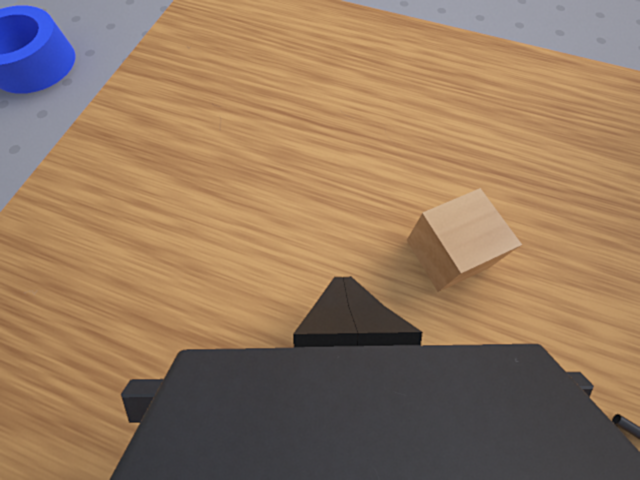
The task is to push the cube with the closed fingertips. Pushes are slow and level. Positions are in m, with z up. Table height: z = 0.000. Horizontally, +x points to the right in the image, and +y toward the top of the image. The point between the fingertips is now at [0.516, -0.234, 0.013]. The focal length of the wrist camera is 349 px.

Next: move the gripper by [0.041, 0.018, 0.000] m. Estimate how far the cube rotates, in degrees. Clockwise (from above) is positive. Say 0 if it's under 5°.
0

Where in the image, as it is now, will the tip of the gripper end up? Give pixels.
[438, 252]

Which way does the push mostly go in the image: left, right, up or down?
right

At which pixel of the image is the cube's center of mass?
[458, 242]
